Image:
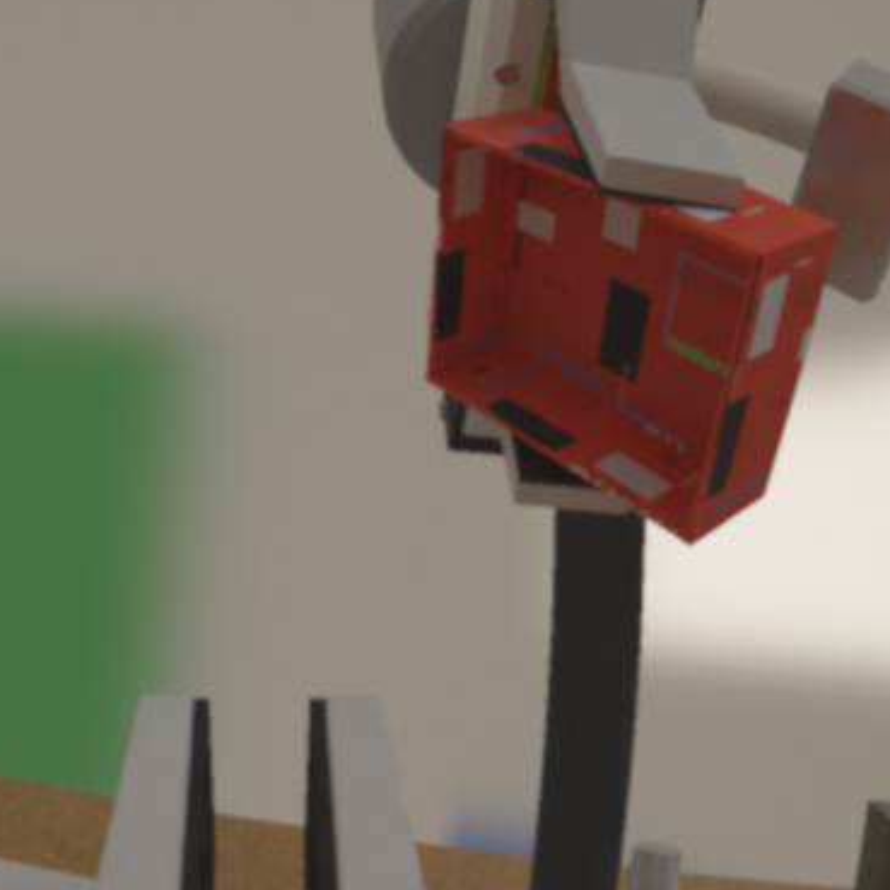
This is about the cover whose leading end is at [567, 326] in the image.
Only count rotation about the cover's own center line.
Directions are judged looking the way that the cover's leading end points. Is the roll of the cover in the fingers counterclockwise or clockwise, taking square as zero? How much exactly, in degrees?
Clockwise, 9°
